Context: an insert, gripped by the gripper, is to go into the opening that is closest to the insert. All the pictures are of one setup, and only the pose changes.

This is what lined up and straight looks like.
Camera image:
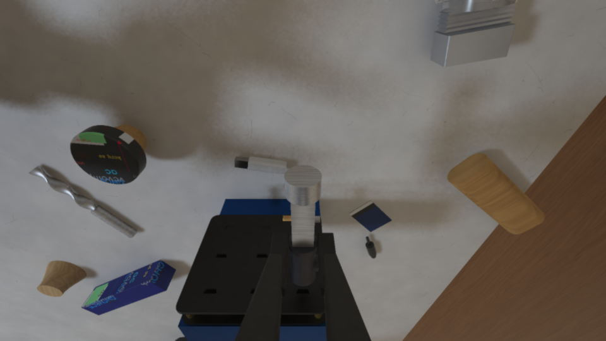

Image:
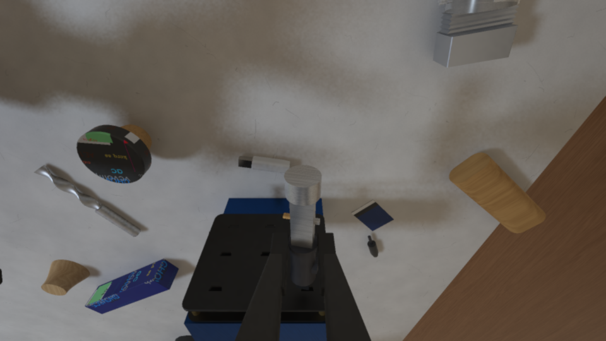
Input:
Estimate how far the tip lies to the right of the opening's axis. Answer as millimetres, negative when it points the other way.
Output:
-2.8
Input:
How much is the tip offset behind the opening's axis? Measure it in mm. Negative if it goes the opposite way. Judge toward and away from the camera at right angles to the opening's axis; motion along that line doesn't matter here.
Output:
-2.0
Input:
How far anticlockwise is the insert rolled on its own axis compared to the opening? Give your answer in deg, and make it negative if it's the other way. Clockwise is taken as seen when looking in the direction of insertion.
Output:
-11.3
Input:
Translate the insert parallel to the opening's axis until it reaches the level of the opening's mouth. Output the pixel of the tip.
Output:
(302, 291)
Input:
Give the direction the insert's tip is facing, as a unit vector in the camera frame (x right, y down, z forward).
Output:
[0.00, 0.81, 0.59]
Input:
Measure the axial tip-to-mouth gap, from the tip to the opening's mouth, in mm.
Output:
5.8 mm

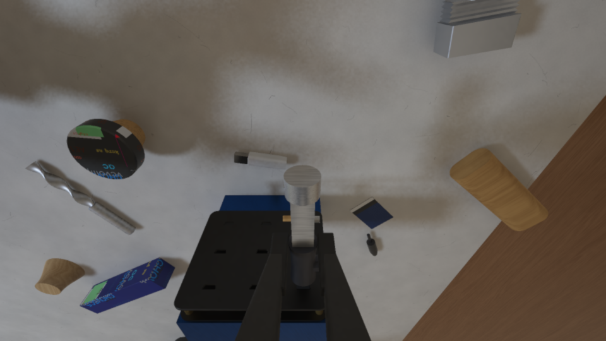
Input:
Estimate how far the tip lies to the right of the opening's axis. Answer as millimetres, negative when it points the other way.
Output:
-0.2
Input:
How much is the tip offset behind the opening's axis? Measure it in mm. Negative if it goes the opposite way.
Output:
0.0
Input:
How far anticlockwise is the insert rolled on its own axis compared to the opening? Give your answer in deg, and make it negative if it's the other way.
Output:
0.0
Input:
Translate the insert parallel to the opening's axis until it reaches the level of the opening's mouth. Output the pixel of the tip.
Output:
(303, 286)
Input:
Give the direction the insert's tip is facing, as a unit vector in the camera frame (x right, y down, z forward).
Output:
[0.01, 0.81, 0.59]
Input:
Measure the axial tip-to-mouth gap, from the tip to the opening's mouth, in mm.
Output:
0.2 mm

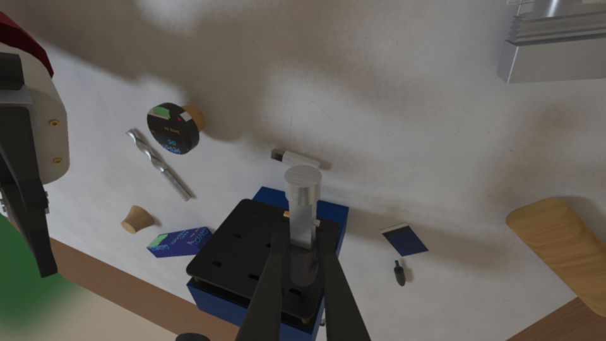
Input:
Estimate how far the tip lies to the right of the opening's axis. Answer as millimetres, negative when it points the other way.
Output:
5.0
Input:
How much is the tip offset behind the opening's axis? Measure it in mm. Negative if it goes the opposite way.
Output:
0.0
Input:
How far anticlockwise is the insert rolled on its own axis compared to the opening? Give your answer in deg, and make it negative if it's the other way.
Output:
-0.4
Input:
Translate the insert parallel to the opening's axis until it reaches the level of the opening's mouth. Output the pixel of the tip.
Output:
(303, 290)
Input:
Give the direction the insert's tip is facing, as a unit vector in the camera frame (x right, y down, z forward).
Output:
[0.00, 0.81, 0.59]
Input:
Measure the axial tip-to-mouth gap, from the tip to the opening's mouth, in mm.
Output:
5.1 mm

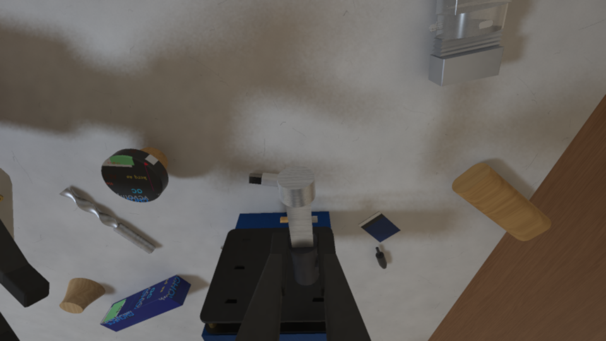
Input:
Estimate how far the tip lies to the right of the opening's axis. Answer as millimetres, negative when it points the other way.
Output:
-6.9
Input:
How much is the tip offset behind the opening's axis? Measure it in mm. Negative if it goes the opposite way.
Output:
-1.3
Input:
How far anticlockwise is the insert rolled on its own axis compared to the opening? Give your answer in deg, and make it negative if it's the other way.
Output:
0.0
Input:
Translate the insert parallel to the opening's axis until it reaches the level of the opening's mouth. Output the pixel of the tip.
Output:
(308, 301)
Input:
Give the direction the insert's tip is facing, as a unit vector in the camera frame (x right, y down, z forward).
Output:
[0.07, 0.80, 0.60]
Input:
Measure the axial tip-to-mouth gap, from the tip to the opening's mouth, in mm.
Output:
18.2 mm

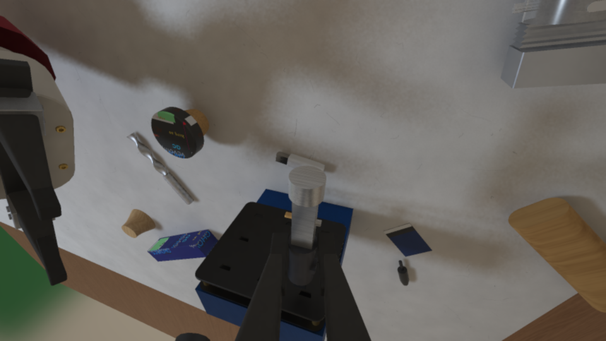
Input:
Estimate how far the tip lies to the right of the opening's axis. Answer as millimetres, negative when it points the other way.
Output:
-3.4
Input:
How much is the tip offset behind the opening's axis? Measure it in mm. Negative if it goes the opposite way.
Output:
1.0
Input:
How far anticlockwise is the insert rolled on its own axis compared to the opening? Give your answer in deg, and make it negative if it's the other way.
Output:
3.9
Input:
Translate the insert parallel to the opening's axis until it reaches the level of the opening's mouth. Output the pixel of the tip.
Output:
(300, 292)
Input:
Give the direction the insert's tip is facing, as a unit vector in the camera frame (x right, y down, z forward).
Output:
[-0.04, 0.80, 0.60]
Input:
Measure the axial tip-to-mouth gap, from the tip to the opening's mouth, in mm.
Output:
8.0 mm

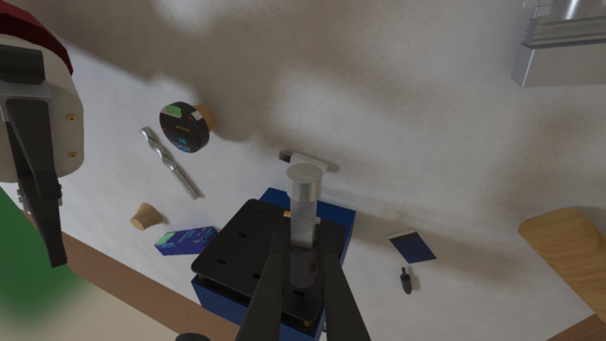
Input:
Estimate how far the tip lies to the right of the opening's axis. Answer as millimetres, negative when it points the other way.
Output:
1.8
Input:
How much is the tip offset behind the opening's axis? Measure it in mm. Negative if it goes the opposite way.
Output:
-0.7
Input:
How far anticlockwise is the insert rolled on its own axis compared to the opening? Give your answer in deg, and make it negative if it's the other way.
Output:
8.3
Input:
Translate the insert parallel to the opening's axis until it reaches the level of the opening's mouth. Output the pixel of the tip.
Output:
(301, 293)
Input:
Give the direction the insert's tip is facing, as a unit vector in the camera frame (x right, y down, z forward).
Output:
[-0.02, 0.84, 0.55]
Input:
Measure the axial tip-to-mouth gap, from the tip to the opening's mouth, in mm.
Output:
4.5 mm

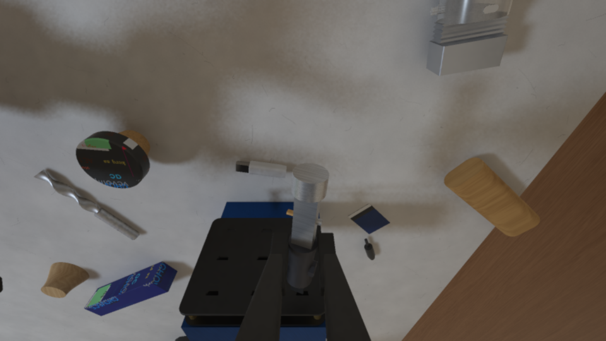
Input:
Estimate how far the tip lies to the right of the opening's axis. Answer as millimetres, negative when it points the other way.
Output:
-3.0
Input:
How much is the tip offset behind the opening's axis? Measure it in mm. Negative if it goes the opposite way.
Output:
-3.8
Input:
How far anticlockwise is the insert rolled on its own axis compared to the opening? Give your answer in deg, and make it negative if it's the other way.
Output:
-18.6
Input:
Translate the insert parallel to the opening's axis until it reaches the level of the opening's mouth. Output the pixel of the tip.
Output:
(297, 298)
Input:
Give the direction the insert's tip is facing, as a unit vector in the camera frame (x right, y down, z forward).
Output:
[-0.08, 0.83, 0.55]
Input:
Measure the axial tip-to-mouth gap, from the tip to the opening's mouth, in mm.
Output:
11.0 mm
